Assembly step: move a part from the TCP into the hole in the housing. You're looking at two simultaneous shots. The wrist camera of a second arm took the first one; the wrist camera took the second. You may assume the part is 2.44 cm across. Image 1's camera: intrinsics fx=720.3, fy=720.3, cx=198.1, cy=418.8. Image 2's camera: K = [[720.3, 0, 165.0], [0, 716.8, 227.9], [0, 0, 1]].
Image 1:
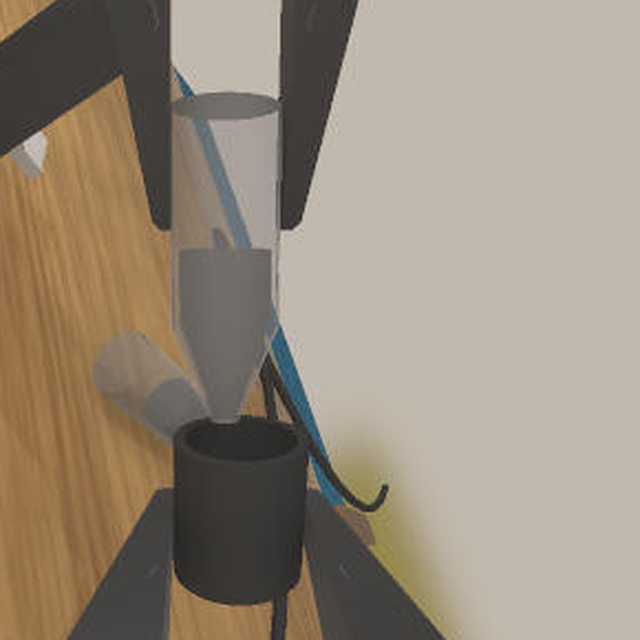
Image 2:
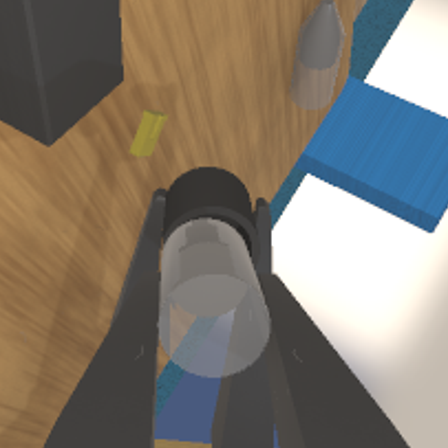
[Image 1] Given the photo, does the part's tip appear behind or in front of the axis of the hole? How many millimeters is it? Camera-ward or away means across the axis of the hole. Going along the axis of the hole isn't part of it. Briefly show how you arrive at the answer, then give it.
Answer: Image 1: tip at [224, 421], hole at [241, 438]
Image 2: tip at [202, 238], hole at [211, 250]
Let g be the gap along the axis, d the offset away from image 1's camera, and s the offset to the right in image 1
s ≈ -3.8 mm
In image 1 it looks 3.9 mm out along the axis: 0.93 g + 0.37 d = 3.9
In image 2 it looks -4.0 mm out along the axis: 0.47 g - 0.86 d + 0.22 s = -4.0
Solving: g = 2.2 mm, d = 4.9 mm
Answer: 4.9 mm behind
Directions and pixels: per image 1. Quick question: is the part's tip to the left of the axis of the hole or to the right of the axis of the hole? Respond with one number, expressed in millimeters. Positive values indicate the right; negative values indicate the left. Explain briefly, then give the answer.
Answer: Tip at [224, 421], hole at [241, 438]
Gap along the axis ≈ 2.2 mm
Pushed straight in, it lands at [224, 430]
Its miss has a component of 16.5 px to the left
Scale that way ≈ 4.32 px/mm
Offset = 16.5 / 4.32 = 3.8 mm
Answer: -3.8
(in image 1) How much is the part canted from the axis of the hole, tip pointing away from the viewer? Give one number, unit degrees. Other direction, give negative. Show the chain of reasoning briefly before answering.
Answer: If it were straight, the part would be seen about 69° from end-on
It's seen about 80° from end-on
Its rear end leans 80 - 69 = 11° away from the viewer, so its tip points toward the viewer
Answer: -11
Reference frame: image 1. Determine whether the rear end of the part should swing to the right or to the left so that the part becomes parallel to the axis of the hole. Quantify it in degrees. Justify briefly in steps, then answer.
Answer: Tip at [224, 421]
50 mm back along its center line: [225, 199]
If it were straight, that would be at [229, 198]
The difference has a component of 5.0 px to the left
At about 4.64 px/mm, that's 5.0 / 4.64 = 1.1 mm
Its rear end leans asin(1.1 / 50) = 1° that way, so its tip points to the right
Answer: 1° right
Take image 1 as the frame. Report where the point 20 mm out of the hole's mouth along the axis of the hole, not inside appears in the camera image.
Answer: [243, 353]
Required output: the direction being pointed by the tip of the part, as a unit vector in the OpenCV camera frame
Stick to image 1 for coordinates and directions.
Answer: [0.01, 0.98, 0.17]
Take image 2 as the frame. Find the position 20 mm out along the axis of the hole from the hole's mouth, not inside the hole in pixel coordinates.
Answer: [213, 282]
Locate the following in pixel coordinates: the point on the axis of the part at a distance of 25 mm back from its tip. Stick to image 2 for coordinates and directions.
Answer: [205, 263]
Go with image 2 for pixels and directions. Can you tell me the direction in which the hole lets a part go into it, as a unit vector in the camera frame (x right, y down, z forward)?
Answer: [0.02, -0.44, 0.90]
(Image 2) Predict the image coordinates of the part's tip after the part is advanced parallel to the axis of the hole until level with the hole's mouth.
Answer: [201, 235]
